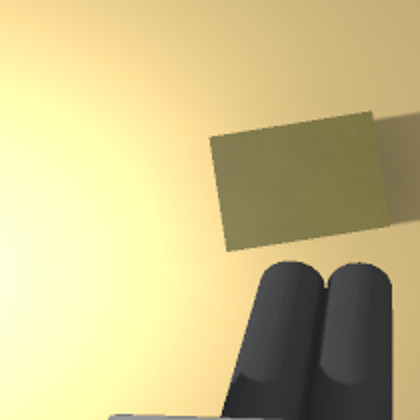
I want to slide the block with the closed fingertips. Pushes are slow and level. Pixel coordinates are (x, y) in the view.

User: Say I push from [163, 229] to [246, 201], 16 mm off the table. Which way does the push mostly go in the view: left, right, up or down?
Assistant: right

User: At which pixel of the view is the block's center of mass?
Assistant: [303, 183]

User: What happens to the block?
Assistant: It slides along with almost no turn.
